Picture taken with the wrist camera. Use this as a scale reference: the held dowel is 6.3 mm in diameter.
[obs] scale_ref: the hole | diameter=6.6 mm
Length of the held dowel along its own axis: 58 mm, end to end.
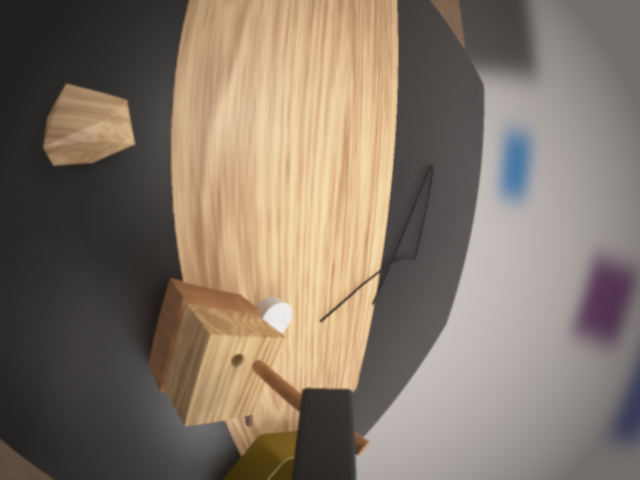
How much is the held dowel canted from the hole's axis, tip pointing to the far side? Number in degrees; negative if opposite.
1
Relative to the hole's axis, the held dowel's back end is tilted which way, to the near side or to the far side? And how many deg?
Near side, 1°
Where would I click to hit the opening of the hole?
[237, 360]
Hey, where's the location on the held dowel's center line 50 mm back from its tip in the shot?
[344, 435]
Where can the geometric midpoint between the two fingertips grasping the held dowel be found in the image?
[326, 412]
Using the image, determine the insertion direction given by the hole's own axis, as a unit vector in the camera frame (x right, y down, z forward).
[-0.73, -0.26, 0.64]
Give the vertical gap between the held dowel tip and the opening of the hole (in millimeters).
6 mm
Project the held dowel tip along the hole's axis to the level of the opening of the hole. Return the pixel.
[247, 355]
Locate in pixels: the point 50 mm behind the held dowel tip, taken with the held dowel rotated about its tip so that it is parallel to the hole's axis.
[344, 436]
